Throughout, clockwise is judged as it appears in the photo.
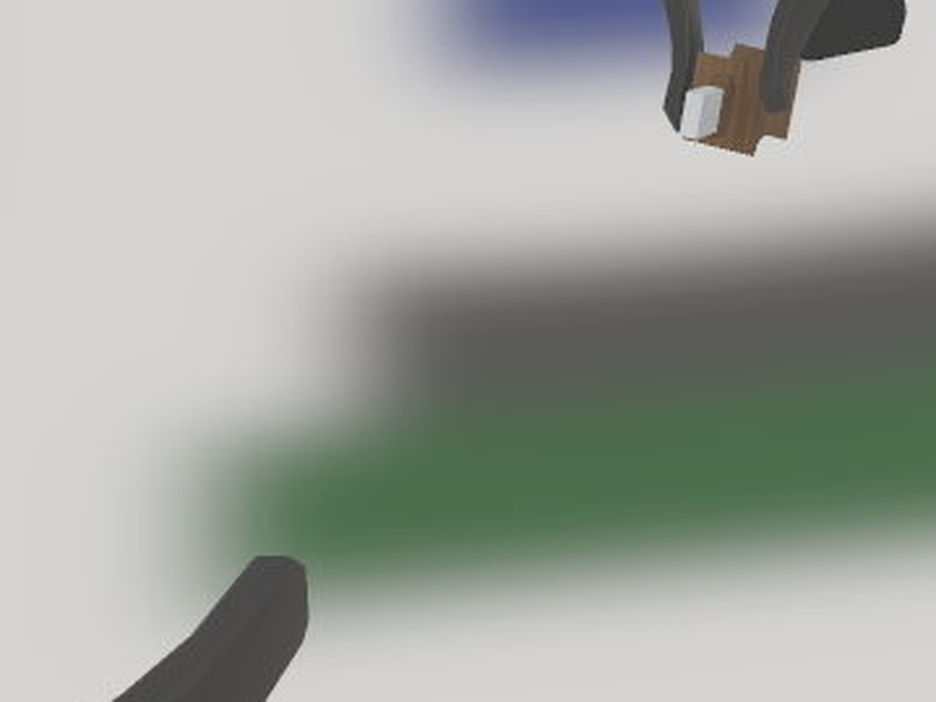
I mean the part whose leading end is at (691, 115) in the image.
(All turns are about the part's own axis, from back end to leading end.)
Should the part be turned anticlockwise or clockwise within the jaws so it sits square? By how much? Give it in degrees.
25° anticlockwise
